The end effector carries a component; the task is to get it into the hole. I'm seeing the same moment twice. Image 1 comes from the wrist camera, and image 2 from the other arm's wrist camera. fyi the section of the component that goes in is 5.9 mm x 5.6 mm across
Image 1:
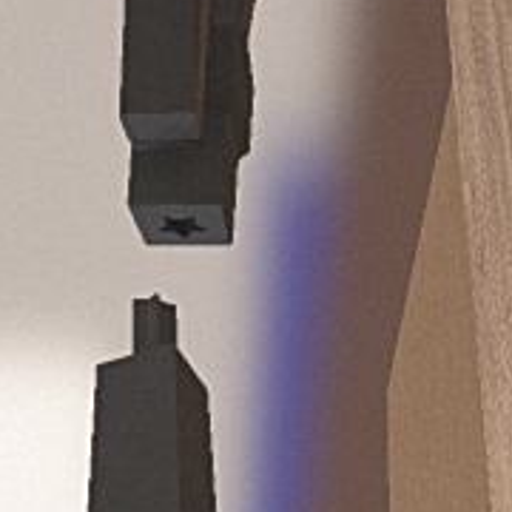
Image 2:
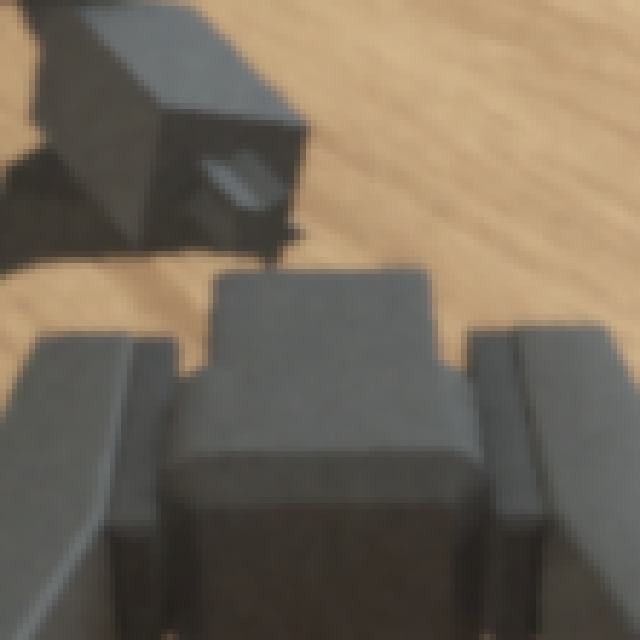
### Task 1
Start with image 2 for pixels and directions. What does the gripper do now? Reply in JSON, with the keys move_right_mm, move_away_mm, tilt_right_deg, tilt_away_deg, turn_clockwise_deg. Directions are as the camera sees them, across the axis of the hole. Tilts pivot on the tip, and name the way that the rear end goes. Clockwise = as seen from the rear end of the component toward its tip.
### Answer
{"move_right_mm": 3.6, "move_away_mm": 2.3, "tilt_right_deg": 17, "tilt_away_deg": -8, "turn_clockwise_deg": 15}
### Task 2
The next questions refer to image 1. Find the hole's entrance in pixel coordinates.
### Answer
(181, 226)
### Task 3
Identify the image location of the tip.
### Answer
(153, 306)
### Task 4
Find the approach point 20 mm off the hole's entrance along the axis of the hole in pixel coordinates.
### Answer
(171, 374)
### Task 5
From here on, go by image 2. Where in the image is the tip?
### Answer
(267, 232)
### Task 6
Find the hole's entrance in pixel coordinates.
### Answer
(322, 356)
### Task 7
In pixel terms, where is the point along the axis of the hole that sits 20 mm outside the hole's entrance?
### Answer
(319, 212)
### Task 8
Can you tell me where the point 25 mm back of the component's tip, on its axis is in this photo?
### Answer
(177, 134)
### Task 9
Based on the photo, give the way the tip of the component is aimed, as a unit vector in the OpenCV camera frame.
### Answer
[0.31, 0.38, -0.87]
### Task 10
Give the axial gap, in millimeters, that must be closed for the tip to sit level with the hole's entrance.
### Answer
12.2 mm
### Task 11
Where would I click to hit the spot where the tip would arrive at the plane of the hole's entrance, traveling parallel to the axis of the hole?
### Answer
(263, 323)
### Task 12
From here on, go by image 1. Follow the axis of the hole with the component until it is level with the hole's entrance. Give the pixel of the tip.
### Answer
(159, 214)
